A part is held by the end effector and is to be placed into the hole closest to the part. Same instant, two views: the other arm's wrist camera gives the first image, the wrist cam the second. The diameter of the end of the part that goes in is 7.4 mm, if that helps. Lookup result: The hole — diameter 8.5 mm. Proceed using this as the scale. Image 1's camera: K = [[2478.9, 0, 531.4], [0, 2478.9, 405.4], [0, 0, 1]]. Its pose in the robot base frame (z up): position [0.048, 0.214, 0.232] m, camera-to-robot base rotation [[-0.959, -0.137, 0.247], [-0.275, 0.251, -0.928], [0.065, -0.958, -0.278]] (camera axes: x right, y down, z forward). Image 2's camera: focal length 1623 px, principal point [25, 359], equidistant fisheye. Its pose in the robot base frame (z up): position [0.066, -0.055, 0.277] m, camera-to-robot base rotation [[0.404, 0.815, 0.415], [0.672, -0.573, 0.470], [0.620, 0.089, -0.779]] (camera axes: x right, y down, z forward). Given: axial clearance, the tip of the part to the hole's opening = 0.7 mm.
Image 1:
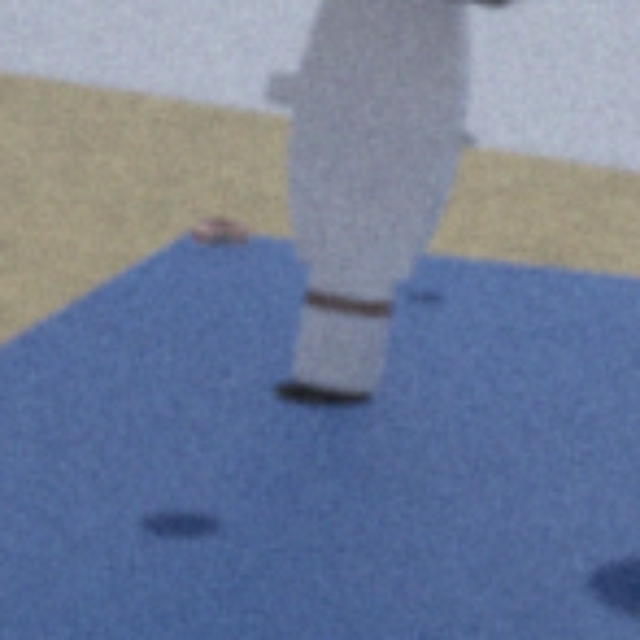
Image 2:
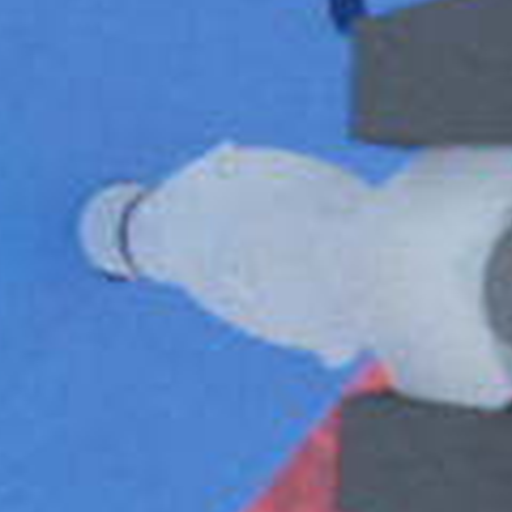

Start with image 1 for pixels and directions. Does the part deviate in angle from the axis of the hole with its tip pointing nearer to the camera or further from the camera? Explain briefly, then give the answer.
If it were straight, the part would be seen about 74° from end-on
It's seen about 82° from end-on
Its rear end leans 82 - 74 = 8° further from the camera, so its tip points nearer to the camera
=> Nearer
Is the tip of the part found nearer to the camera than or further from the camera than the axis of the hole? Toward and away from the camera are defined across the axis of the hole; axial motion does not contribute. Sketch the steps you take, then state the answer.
Image 1: tip at [335, 383], hole at [322, 392]
Image 2: tip at [115, 228], hole at [120, 230]
Let g be the gap along the axis, d the offset away from image 1's camera, and s the offset to the right in image 1
s ≈ 1.0 mm
In image 1 it looks 0.9 mm out along the axis: 0.96 g + 0.28 d = 0.9
In image 2 it looks -0.1 mm across the axis (down is positive): 0.81 d - 0.59 s = -0.1
Solving: g = 0.8 mm, d = 0.6 mm
=> Further
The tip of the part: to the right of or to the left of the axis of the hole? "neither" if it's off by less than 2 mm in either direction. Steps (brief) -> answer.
Tip at [335, 383], hole at [322, 392]
Gap along the axis ≈ 0.7 mm
Pushed straight in, it lands at [335, 391]
Its miss has a component of 12.2 px to the right
Scale that way ≈ 11.71 px/mm
Offset = 12.2 / 11.71 = 1.0 mm
=> neither
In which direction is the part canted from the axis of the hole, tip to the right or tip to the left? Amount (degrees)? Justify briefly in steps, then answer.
Tip at [335, 383]
30 mm back along its center line: [393, 34]
If it were straight, that would be at [351, 33]
The difference has a component of 42.4 px to the right
At about 12.04 px/mm, that's 42.4 / 12.04 = 3.5 mm
Its rear end leans asin(3.5 / 30) = 7° that way, so its tip points to the left
=> Left, 7 degrees
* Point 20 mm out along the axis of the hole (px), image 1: [332, 162]
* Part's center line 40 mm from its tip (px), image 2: [435, 270]
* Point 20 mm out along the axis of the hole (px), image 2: [293, 238]
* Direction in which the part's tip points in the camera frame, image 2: [-0.47, -0.13, 0.87]
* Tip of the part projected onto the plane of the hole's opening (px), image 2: [110, 228]
